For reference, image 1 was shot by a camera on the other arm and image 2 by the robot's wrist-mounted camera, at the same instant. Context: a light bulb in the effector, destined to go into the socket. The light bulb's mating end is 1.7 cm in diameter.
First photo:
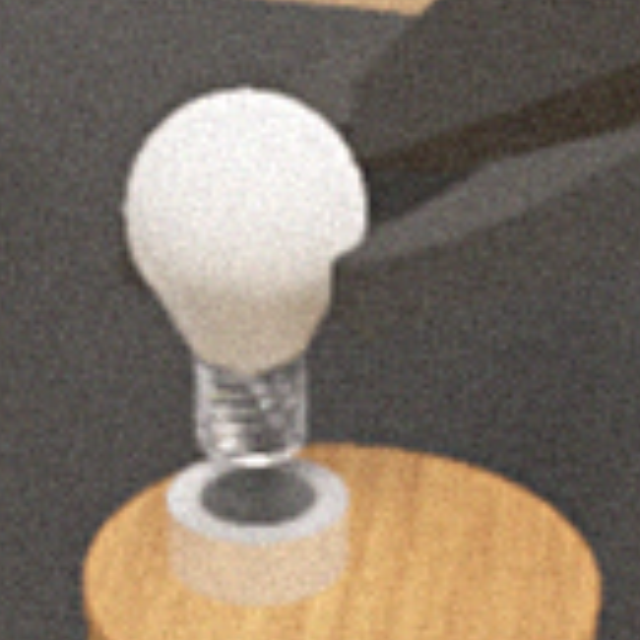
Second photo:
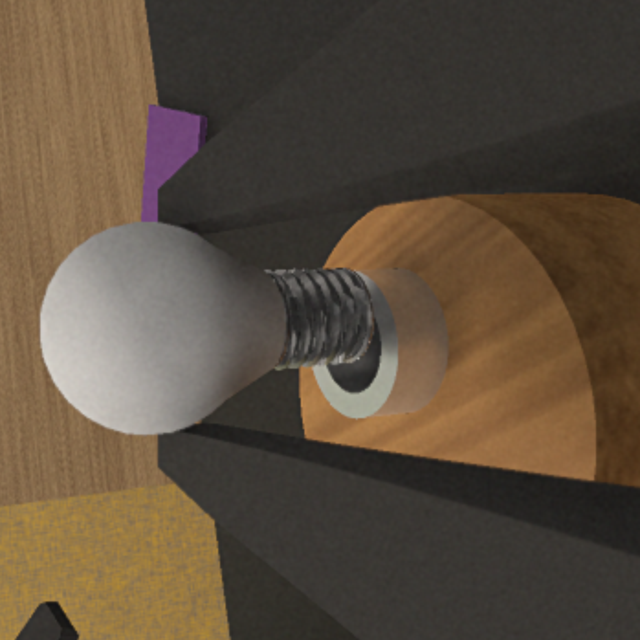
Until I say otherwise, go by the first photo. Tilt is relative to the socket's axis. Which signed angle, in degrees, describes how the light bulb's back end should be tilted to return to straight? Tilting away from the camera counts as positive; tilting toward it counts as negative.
+2°

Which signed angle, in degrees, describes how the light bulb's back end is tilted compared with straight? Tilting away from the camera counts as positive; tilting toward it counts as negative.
-2°

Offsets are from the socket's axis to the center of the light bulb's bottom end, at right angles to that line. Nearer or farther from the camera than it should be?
farther

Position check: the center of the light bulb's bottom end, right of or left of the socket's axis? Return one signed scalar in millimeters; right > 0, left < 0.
-0.9

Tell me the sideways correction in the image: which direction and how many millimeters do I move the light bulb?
Right, 0.9 mm

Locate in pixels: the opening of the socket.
(257, 496)

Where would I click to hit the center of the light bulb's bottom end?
(251, 440)

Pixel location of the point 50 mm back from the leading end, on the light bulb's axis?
(243, 127)

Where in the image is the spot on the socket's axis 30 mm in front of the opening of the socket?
(257, 312)

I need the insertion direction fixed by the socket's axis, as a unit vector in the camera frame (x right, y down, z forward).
[-0.01, 0.88, 0.47]

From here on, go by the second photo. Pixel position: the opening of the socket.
(350, 344)

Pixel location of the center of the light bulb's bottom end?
(348, 315)

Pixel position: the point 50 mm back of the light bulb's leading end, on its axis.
(69, 333)

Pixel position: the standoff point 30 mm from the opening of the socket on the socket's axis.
(202, 356)

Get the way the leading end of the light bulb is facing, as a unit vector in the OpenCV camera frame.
[0.94, -0.06, 0.34]

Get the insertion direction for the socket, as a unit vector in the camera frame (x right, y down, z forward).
[0.92, -0.06, 0.38]

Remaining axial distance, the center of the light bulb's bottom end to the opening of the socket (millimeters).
4.9 mm

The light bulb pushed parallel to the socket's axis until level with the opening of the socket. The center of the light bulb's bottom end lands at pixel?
(371, 313)

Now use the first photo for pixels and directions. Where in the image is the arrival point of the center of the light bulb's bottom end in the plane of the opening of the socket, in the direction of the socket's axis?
(251, 468)

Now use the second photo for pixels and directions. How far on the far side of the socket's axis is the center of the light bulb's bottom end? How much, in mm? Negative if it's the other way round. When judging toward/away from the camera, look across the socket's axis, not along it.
-6.9

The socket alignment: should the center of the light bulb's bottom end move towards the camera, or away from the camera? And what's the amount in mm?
Away, 6.9 mm
